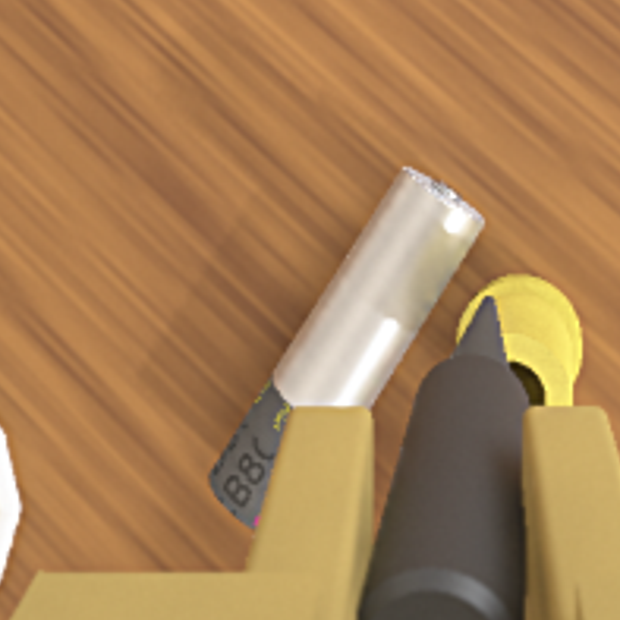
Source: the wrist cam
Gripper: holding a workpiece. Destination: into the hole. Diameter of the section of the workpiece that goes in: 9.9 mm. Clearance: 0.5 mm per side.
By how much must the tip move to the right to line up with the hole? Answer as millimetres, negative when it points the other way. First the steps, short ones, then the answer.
Tip at (488, 302), hole at (509, 399)
Gap along the axis ≈ 8.7 mm
Pushed straight in, it lands at (492, 293)
Its miss has a component of 16.1 px to the left
Scale that way ≈ 6.69 px/mm
Offset = 16.1 / 6.69 = 2.4 mm
Answer: 2.4

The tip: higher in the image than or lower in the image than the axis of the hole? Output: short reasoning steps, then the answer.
Tip at (488, 302), hole at (509, 399)
Gap along the axis ≈ 8.7 mm
Pushed straight in, it lands at (492, 293)
Its miss has a component of 106.2 px toward the top of the picture
Scale that way ≈ 7.08 px/mm
Offset = 106.2 / 7.08 = 15.0 mm
Answer: Higher

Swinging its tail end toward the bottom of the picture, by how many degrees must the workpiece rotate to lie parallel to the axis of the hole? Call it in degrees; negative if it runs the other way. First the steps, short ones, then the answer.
Tip at (488, 302)
50 mm back along its center line: (466, 450)
If it were straight, that would be at (460, 377)
The difference has a component of 73.2 px toward the bottom of the picture
At about 10.38 px/mm, that's 73.2 / 10.38 = 7.1 mm
Its tail end leans asin(7.1 / 50) = 8° that way, so its tip points toward the top of the picture
Answer: -8
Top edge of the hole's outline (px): (508, 360)
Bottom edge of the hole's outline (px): (509, 439)
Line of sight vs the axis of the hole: 13°
